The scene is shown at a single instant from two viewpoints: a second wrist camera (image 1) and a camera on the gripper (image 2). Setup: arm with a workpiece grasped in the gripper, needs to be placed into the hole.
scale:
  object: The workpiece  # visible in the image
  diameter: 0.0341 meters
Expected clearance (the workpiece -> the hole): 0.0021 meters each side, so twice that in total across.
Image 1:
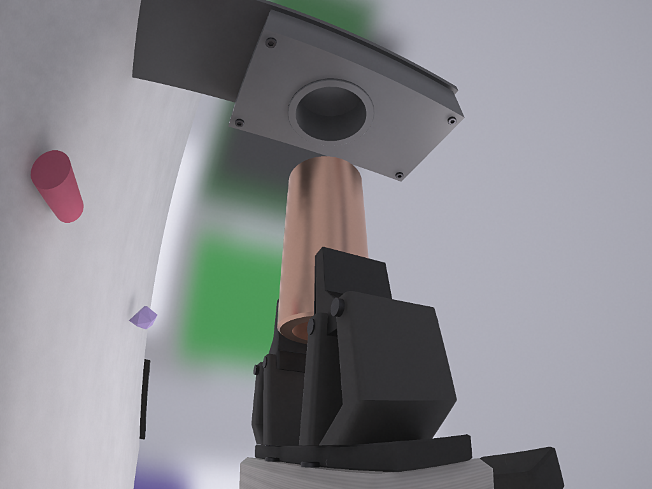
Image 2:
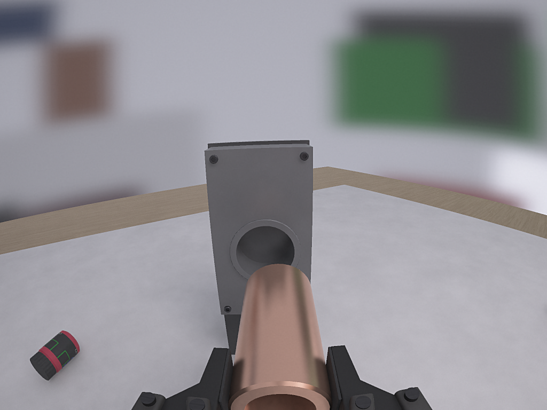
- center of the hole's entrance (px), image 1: [331, 115]
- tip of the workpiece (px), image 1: [325, 183]
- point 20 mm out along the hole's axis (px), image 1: [331, 140]
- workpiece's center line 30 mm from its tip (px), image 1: [325, 236]
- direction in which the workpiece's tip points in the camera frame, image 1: [0.00, -0.84, 0.55]
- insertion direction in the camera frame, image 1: [0.00, -0.87, 0.49]
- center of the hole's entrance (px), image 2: [265, 253]
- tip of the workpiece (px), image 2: [278, 292]
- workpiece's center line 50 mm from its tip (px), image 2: [279, 366]
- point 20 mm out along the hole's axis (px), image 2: [266, 268]
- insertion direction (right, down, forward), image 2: [-0.05, -0.29, 0.96]
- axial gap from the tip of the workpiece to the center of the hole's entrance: 45.1 mm
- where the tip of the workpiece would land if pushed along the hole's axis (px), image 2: [273, 254]
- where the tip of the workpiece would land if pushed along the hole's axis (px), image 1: [325, 121]
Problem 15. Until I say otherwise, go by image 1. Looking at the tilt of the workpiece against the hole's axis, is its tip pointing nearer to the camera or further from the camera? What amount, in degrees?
further, 4°
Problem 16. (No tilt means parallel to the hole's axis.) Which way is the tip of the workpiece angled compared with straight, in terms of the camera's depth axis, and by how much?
Away from the camera, 4°
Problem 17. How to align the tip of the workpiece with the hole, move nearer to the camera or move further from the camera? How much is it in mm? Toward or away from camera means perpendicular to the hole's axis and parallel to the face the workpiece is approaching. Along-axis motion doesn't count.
nearer, 4.4 mm
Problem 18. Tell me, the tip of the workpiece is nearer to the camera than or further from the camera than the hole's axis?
further
